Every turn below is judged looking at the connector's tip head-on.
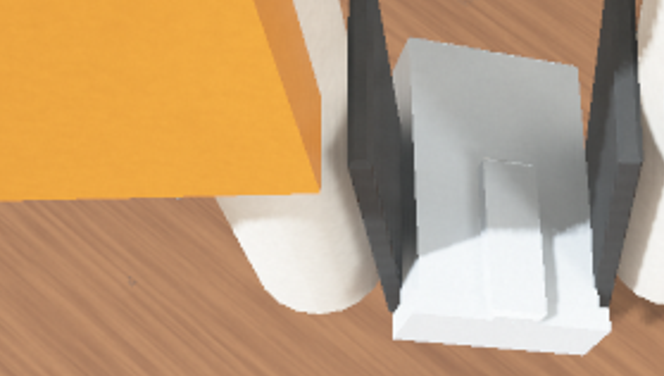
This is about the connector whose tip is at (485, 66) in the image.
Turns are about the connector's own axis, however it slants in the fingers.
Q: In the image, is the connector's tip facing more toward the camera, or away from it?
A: Away

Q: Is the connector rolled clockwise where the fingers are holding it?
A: No
